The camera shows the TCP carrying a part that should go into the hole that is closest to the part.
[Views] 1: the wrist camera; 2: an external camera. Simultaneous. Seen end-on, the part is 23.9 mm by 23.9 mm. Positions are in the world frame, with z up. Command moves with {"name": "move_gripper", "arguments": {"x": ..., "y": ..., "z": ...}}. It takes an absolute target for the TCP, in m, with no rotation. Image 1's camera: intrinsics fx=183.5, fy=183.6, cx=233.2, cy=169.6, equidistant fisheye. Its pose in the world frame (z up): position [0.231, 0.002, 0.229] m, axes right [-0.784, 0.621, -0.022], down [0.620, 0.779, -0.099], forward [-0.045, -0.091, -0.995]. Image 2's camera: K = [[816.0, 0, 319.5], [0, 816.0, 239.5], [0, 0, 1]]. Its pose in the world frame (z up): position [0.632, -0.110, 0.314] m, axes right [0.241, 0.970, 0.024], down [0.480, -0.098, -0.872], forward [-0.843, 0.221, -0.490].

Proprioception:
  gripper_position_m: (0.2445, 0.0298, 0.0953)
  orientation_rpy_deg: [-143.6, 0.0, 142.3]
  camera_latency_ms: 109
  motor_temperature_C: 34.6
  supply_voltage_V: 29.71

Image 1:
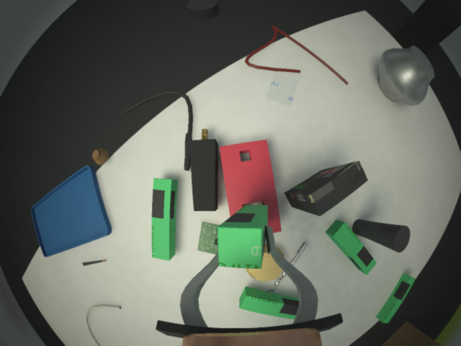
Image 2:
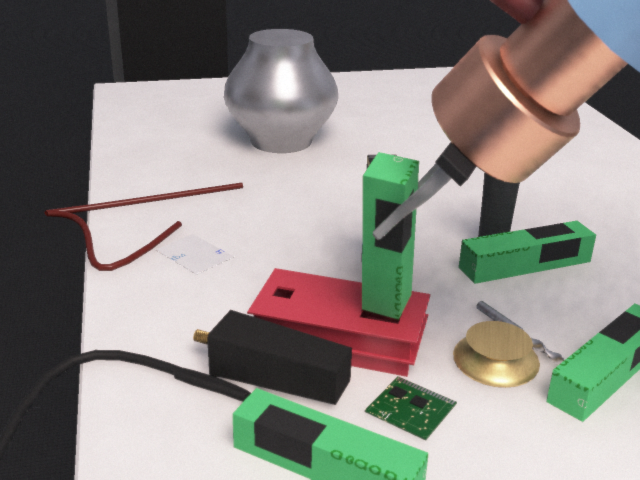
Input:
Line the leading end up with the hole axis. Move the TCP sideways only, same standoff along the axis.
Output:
{"name": "move_gripper", "arguments": {"x": 0.2443, "y": 0.0274, "z": 0.0953}}
